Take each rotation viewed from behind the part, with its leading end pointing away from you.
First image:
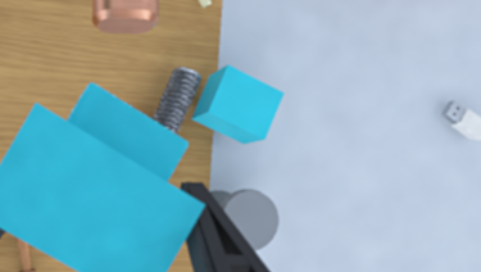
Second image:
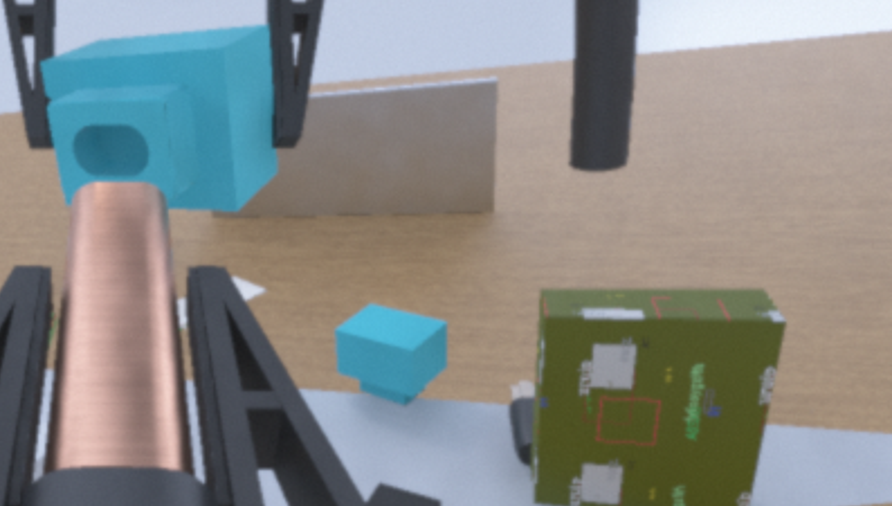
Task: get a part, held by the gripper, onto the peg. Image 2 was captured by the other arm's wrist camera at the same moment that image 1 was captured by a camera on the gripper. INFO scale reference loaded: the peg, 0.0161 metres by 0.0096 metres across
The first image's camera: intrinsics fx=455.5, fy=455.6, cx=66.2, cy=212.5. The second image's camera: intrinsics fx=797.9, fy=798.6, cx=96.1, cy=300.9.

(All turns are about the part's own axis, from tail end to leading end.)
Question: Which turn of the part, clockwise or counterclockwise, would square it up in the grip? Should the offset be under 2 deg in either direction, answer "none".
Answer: counterclockwise
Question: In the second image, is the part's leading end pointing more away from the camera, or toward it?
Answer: toward
